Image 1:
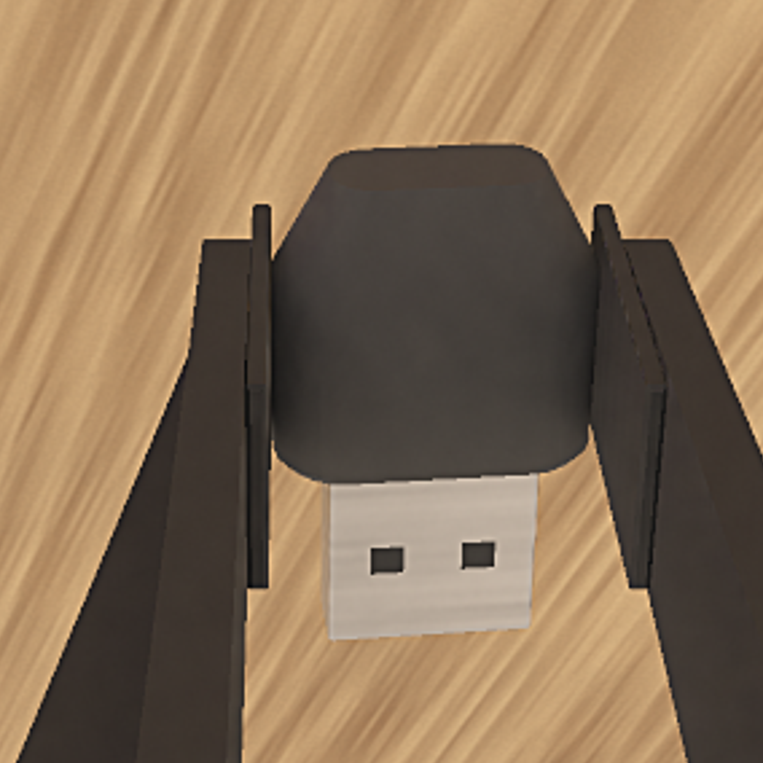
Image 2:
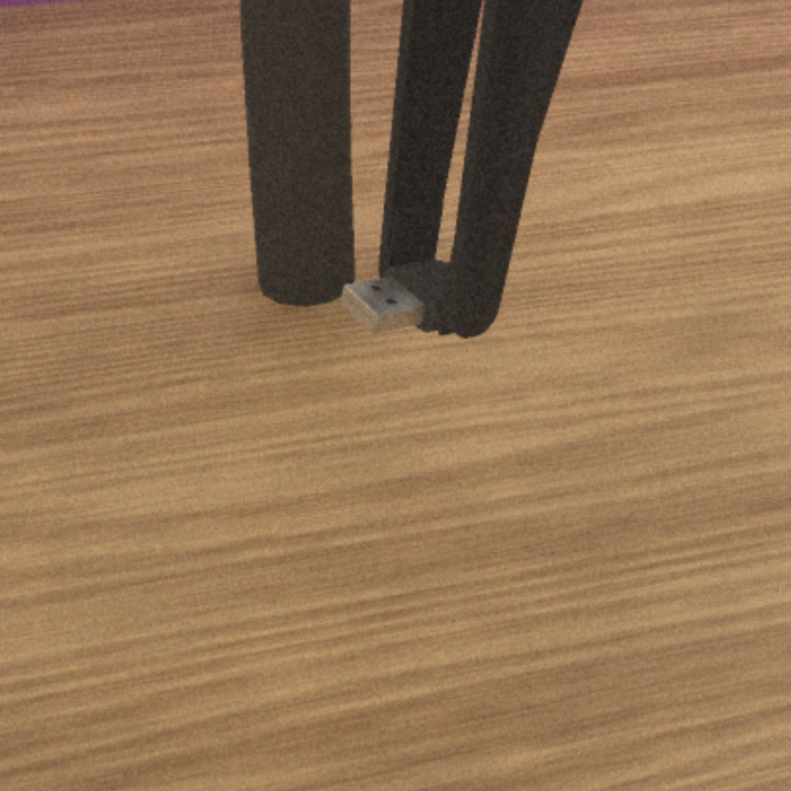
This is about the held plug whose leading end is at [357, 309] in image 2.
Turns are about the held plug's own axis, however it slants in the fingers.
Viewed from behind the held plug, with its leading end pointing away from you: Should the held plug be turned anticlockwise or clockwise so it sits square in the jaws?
Clockwise

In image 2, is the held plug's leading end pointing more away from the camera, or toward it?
Toward
